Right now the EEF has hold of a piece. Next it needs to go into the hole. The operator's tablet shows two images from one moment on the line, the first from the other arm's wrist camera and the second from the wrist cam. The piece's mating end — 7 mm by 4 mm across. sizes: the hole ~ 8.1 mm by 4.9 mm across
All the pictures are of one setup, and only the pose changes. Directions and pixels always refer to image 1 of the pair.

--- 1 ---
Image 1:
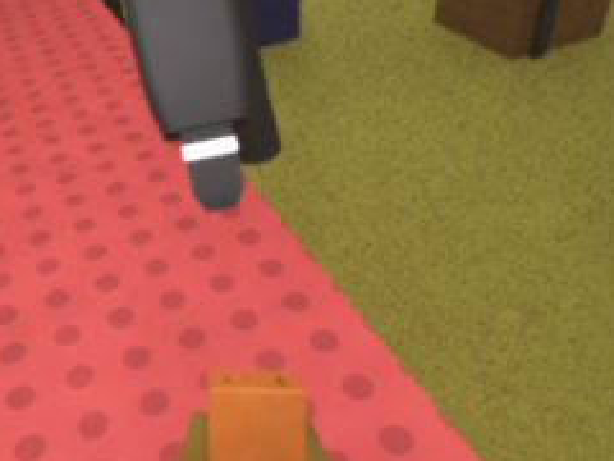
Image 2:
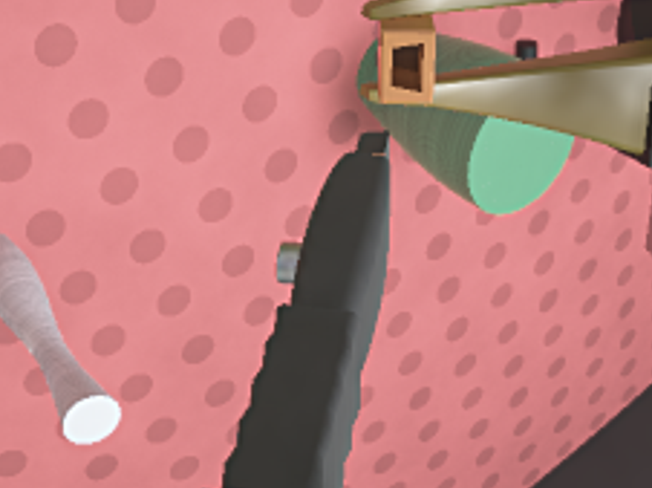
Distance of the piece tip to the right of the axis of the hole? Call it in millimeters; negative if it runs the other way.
-4.5

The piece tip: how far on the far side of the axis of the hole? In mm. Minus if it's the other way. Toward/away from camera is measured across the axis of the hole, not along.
4.6

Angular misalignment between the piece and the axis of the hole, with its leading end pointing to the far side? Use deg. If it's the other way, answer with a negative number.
-8

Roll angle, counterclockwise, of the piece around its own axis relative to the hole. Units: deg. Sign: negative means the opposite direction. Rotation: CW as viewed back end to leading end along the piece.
0
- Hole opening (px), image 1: x=254, y=379
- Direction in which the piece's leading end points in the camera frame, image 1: [0.19, 0.97, -0.12]
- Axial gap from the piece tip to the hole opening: 21.7 mm

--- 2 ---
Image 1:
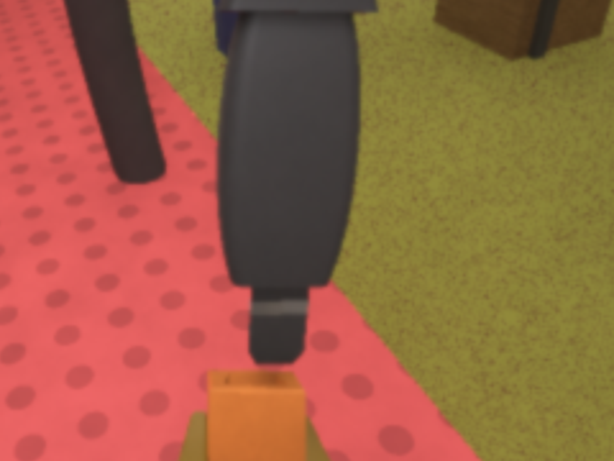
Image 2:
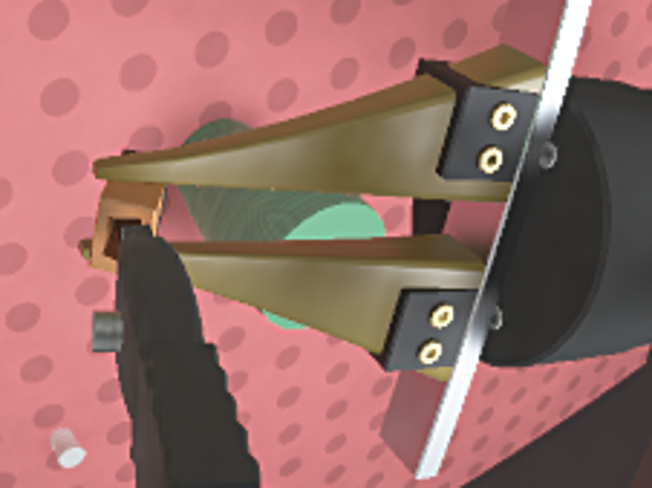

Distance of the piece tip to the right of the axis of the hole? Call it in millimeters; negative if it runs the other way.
2.2

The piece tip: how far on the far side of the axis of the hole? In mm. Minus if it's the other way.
-1.6

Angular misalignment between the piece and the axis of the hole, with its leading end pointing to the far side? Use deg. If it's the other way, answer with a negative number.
14

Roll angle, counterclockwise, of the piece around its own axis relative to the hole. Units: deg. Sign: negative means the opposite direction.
6
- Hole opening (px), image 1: x=254, y=379
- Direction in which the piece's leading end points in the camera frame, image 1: [-0.02, 0.96, 0.27]
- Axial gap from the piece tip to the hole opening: 3.0 mm

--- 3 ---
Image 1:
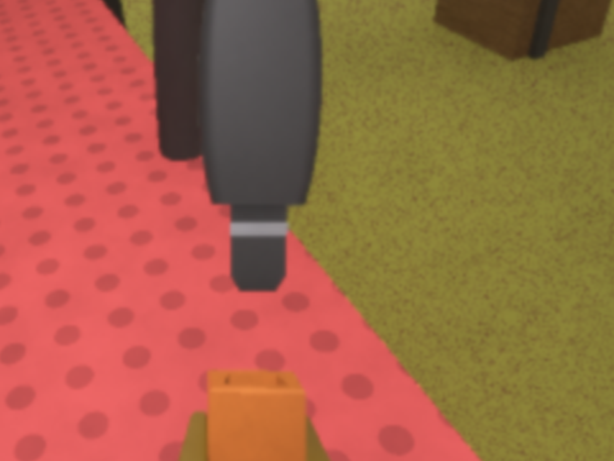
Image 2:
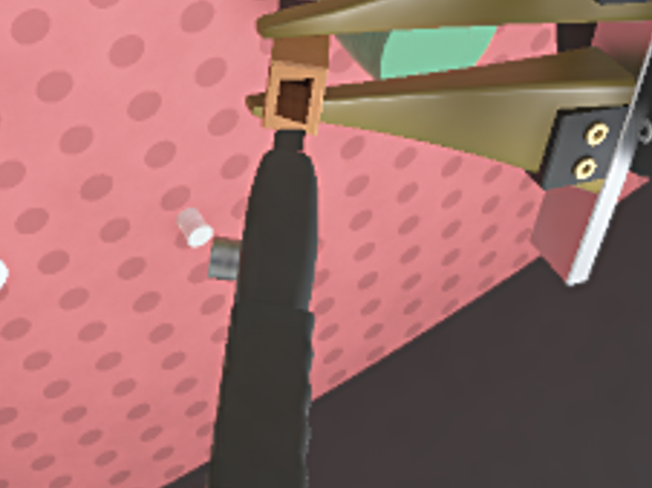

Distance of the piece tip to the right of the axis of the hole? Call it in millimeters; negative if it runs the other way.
0.1

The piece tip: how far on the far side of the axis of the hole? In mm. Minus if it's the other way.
0.2

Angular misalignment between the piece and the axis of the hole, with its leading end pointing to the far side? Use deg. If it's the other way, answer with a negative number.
0

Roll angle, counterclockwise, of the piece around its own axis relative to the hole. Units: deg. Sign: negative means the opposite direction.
0
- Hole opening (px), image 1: x=254, y=379
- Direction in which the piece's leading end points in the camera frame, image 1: [-0.01, 1.00, 0.03]
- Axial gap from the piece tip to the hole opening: 11.4 mm
